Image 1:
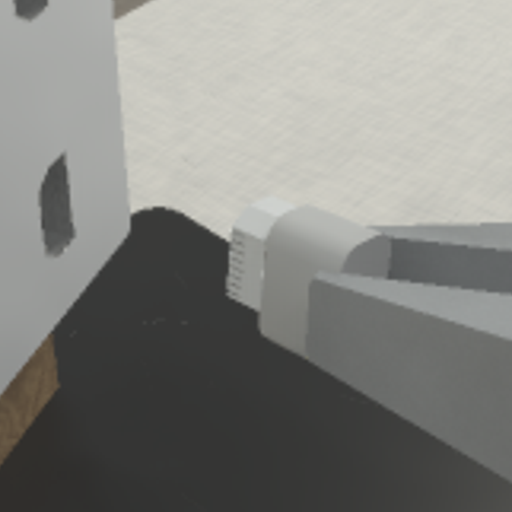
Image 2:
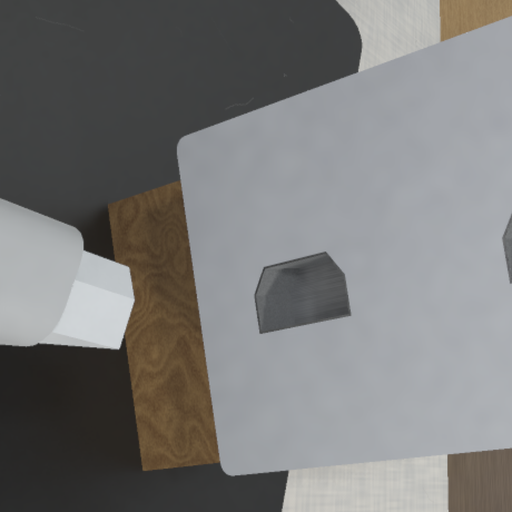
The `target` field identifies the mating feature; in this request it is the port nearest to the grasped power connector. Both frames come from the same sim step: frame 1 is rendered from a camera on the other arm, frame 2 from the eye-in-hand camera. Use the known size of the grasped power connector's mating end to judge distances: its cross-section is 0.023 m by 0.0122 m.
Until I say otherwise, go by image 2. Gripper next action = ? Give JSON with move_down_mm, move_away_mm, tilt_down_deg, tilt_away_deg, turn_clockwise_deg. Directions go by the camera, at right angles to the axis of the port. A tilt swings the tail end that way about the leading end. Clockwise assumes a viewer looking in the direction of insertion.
{"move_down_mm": 0.0, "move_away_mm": 0.0, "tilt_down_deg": 20, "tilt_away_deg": 0, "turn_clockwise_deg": -11}
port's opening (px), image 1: (56, 209)
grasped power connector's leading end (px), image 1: (247, 252)
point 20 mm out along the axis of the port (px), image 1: (134, 227)
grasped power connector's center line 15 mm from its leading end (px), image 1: (304, 278)
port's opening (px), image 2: (299, 292)
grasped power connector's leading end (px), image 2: (83, 306)
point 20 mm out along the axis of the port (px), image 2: (222, 297)
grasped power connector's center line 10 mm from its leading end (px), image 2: (17, 286)
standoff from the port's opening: 46.5 mm
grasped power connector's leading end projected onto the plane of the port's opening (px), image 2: (299, 292)
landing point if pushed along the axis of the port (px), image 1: (56, 209)
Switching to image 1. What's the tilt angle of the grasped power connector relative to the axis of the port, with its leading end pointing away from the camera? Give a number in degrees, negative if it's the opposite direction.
17
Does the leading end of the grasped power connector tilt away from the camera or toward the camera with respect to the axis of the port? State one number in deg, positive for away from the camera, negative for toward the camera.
17
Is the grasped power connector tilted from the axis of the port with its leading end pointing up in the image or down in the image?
up
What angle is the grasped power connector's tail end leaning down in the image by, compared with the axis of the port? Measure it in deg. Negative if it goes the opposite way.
10
